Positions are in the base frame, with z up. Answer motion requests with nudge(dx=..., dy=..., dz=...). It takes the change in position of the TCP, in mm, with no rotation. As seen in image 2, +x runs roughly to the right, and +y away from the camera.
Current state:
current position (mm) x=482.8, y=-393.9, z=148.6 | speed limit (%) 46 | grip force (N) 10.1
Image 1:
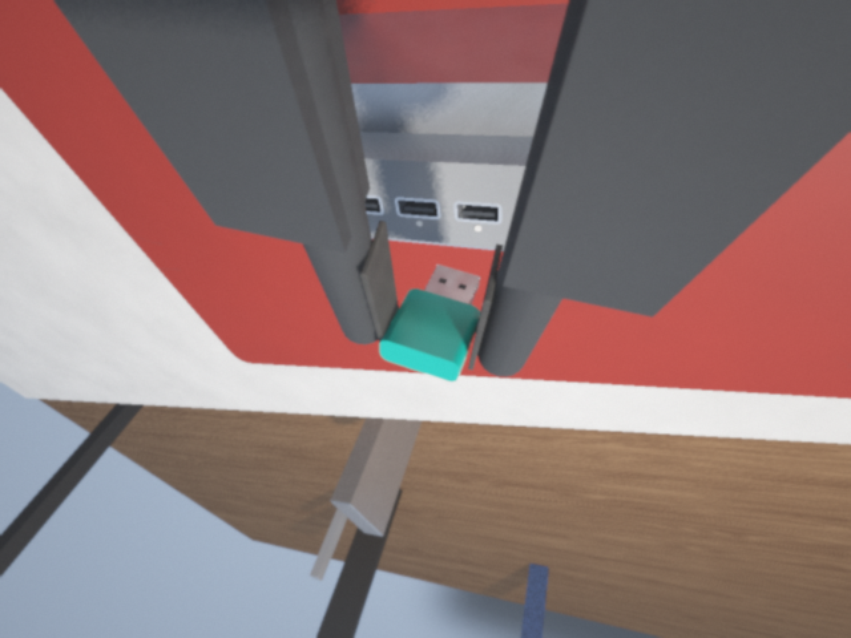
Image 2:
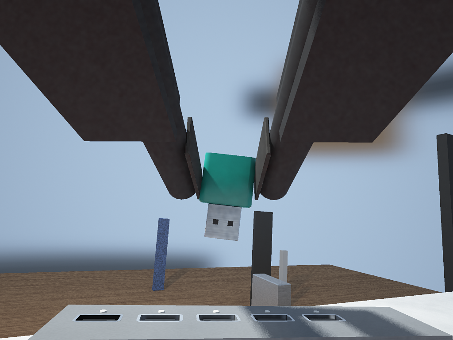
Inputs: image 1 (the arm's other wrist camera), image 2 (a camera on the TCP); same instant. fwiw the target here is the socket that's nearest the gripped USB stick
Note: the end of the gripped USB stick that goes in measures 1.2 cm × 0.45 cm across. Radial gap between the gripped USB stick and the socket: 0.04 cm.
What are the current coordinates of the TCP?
x=482.8, y=-393.9, z=148.6
